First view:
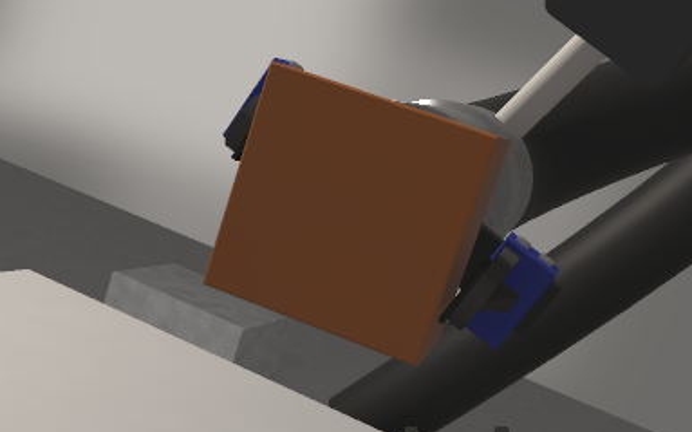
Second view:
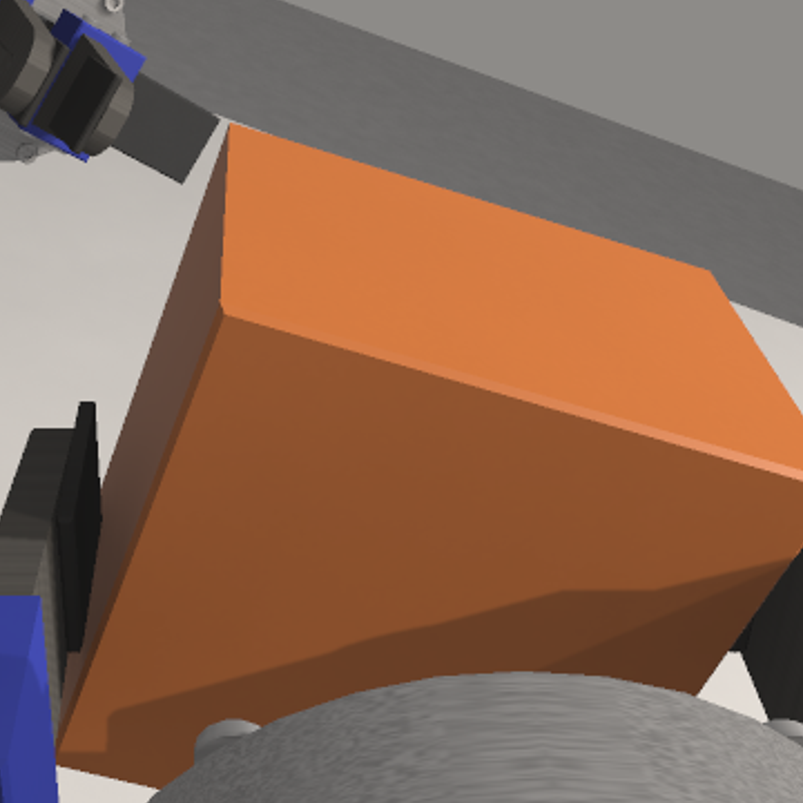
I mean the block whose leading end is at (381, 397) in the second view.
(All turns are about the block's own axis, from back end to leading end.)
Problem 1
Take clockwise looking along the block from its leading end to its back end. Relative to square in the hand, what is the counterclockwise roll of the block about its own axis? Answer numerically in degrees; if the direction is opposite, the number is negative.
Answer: 18.2

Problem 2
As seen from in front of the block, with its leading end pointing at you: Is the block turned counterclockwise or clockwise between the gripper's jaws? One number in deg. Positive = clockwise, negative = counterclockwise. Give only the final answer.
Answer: -18.2
